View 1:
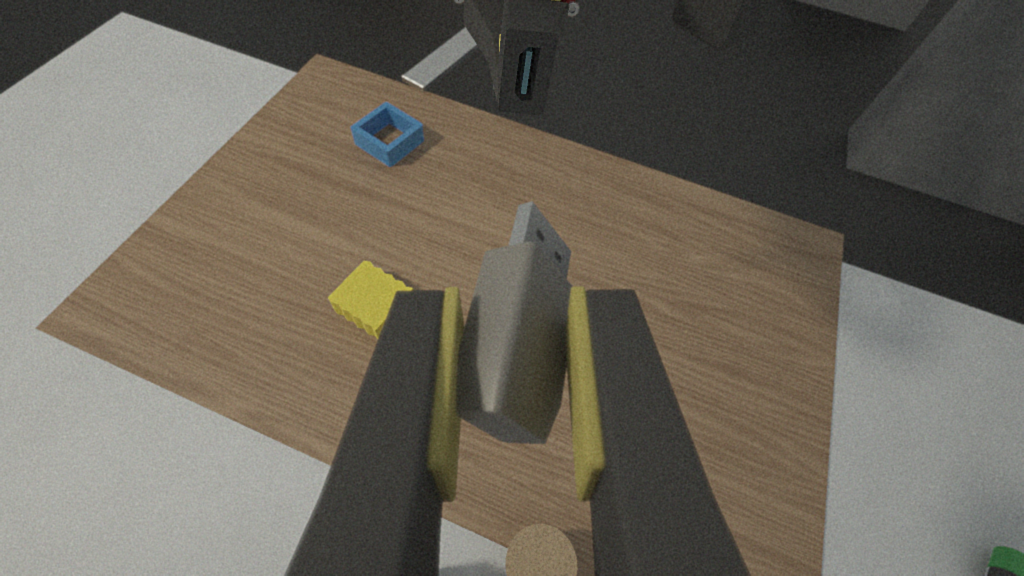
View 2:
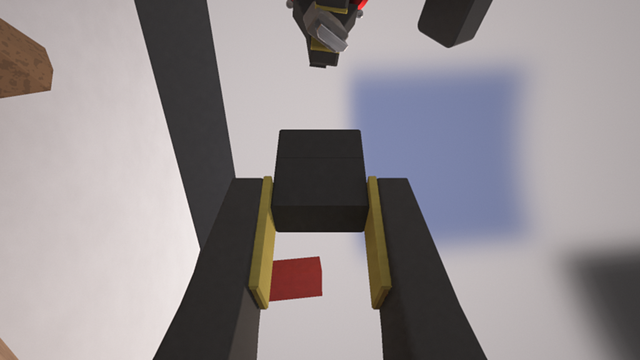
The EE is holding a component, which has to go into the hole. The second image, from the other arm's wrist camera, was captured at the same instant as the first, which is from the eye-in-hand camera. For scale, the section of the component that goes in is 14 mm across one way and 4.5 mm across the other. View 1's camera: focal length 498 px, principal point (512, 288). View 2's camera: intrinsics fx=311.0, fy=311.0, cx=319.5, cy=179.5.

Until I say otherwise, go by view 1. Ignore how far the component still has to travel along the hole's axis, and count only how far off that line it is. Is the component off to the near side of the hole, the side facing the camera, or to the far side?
near

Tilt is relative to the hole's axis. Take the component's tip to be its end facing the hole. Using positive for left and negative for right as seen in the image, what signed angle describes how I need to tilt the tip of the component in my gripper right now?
12°

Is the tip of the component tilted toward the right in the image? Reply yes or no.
yes

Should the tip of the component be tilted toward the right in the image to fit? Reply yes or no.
no

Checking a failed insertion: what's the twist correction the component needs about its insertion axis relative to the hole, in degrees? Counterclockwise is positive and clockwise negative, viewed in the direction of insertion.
-38°

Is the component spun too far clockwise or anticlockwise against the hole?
anticlockwise

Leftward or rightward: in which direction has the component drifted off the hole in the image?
Rightward

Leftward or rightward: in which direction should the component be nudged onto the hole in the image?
Leftward

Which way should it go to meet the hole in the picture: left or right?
Left

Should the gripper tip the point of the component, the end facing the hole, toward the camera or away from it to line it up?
Away from it

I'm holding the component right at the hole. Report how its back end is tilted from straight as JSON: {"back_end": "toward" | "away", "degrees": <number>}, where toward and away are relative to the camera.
{"back_end": "away", "degrees": 5}
